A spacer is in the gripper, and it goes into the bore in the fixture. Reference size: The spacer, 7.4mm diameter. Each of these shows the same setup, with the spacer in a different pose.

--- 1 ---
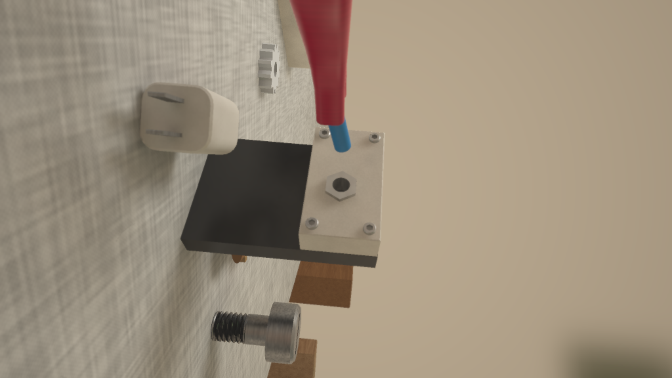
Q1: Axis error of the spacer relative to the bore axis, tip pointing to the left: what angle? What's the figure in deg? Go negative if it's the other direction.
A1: -12

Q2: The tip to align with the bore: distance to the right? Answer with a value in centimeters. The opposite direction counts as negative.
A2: 0.0

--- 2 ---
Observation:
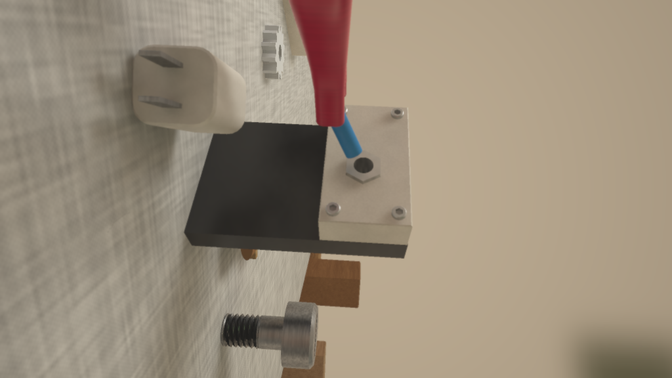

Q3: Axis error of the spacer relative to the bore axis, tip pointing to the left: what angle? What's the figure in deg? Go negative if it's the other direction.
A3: -26

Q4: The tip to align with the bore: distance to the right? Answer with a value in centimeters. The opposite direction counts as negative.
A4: 0.4

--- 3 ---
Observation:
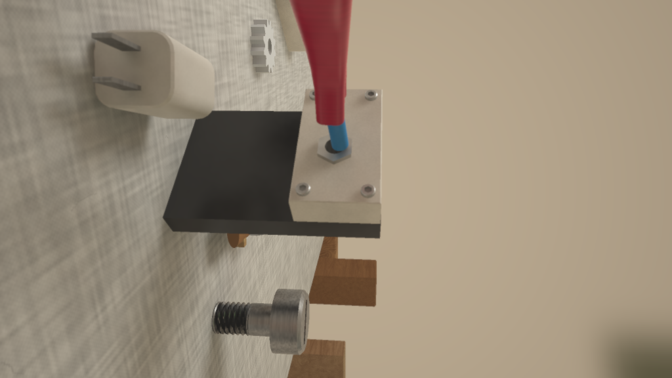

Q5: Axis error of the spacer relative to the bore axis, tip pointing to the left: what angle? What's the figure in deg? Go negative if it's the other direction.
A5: -4

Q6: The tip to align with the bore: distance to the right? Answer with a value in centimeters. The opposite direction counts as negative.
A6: -0.2

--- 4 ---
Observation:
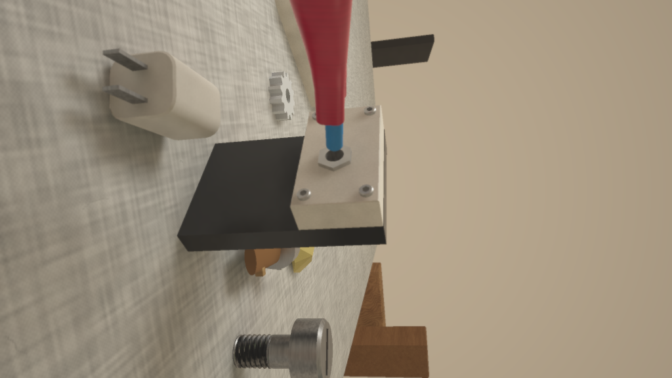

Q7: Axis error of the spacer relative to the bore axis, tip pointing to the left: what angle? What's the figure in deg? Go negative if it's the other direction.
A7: 8

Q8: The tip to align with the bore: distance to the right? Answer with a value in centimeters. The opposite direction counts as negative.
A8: -0.1

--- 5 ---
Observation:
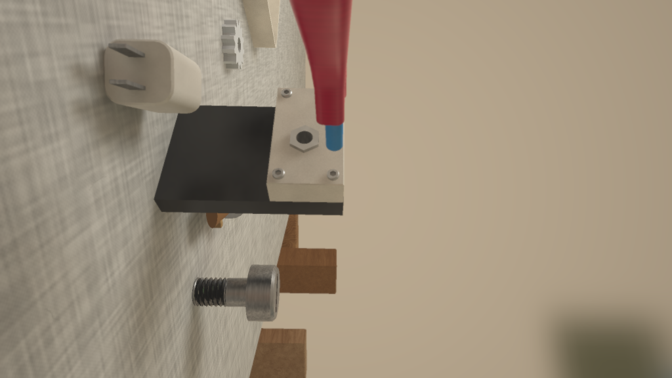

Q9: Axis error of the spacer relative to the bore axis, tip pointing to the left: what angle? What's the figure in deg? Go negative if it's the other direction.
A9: -2

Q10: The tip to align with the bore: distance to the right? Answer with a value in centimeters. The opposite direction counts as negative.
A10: -1.4

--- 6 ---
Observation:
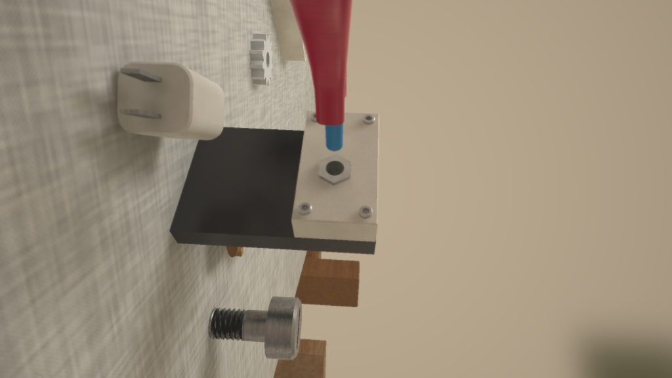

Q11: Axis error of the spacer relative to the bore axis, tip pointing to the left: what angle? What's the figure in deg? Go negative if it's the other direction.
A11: 0

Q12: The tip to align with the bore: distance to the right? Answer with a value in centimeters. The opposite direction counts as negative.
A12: 0.0

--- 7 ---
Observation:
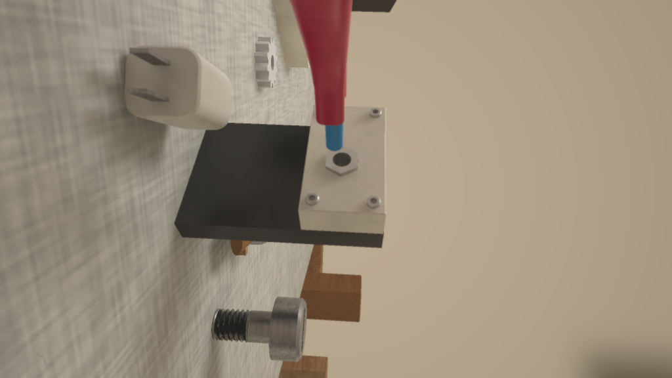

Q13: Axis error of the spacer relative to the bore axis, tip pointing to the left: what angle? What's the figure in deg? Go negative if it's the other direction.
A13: 0

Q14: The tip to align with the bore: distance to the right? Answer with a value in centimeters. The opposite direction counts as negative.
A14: 0.3

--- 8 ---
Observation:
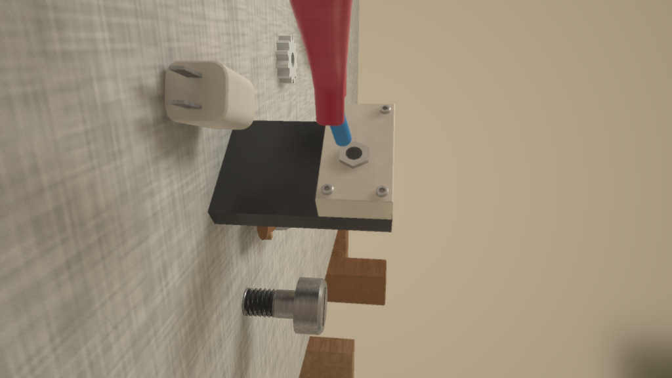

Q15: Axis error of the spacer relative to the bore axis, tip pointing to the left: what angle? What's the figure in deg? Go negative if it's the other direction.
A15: -8

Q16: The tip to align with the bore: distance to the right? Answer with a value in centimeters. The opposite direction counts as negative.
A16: 0.5
